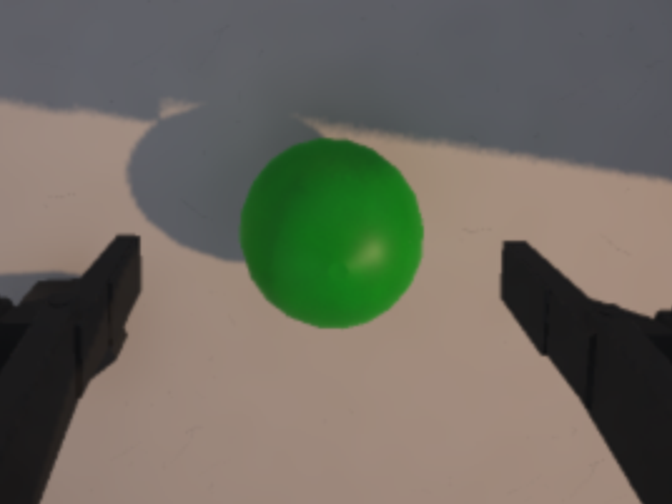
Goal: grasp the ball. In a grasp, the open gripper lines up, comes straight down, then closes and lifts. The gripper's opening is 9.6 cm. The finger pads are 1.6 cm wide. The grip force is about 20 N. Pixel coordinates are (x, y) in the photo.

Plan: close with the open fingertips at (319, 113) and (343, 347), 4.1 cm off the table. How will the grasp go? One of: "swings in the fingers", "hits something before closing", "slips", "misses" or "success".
success
